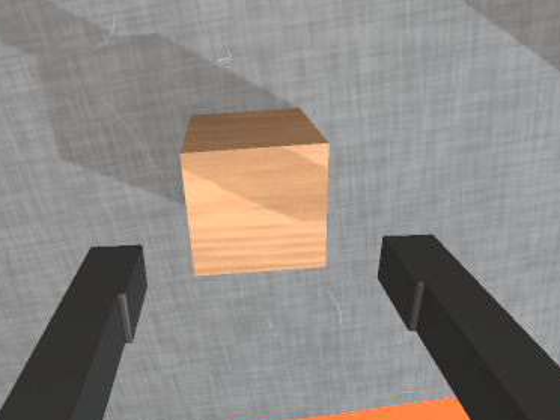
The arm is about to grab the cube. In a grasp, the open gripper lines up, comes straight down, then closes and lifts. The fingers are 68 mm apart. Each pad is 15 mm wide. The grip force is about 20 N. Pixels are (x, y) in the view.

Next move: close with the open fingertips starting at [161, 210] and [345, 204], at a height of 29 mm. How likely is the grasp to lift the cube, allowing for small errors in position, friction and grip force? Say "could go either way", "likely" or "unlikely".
likely
